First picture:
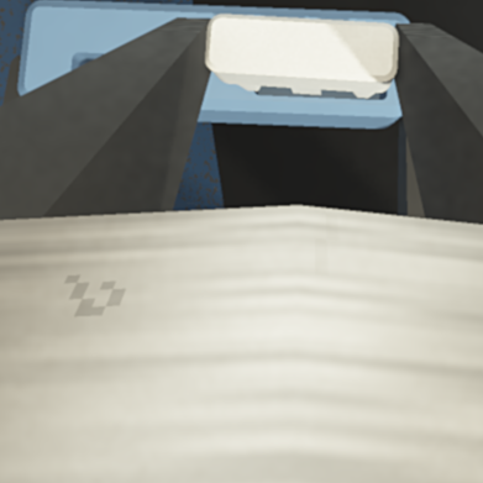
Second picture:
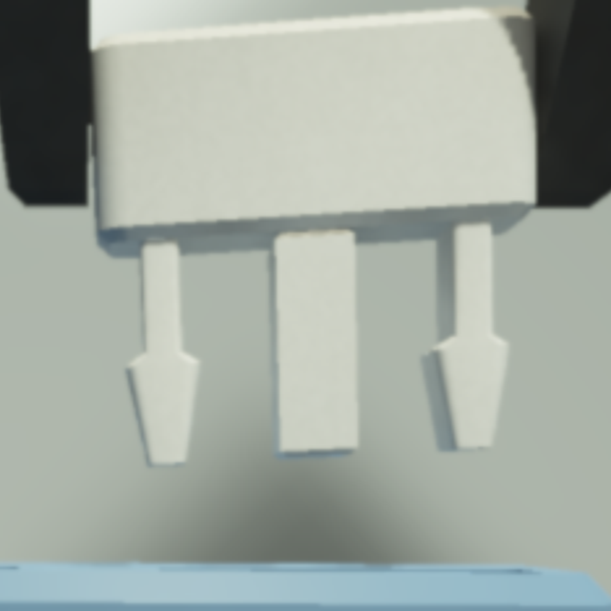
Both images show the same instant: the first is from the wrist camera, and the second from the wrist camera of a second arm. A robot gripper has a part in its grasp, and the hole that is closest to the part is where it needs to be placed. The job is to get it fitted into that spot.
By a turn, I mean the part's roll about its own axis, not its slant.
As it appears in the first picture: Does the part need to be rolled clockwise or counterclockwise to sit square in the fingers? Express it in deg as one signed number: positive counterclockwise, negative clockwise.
2

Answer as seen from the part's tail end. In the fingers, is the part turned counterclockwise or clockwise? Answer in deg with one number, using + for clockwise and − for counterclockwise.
2
